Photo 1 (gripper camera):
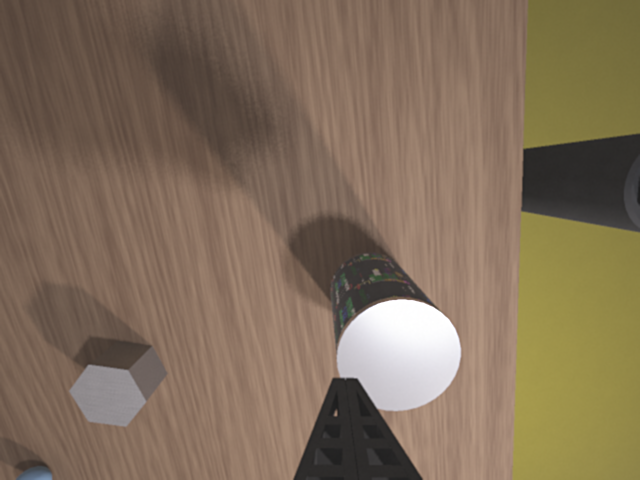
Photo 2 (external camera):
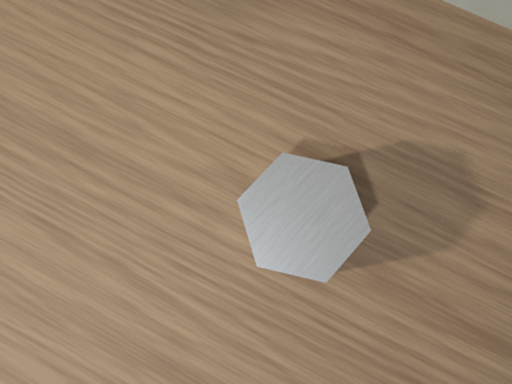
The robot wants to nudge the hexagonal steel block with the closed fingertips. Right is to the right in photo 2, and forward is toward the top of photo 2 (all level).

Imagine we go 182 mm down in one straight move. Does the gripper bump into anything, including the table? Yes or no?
Yes
